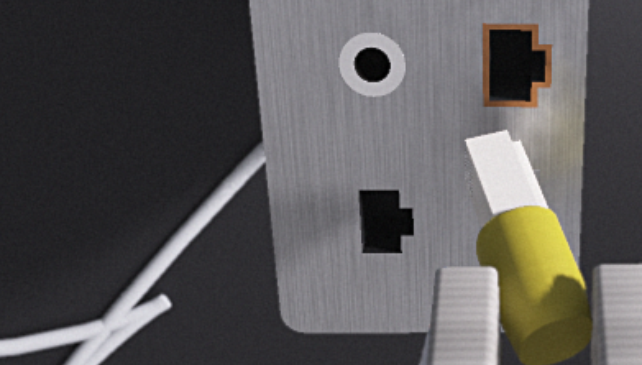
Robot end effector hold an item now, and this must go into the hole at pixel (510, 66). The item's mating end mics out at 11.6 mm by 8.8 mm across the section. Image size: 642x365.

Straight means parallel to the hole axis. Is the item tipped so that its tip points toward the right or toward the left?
Its tip points toward the left.
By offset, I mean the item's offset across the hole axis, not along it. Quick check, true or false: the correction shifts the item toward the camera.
True
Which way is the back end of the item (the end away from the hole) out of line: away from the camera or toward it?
Away from the camera
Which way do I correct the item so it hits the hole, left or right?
right
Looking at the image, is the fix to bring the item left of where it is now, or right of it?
The fix is to bring it right.
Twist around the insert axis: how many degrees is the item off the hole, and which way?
3.6°, counterclockwise
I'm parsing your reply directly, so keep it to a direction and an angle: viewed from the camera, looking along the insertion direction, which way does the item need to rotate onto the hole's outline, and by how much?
clockwise 3.6°
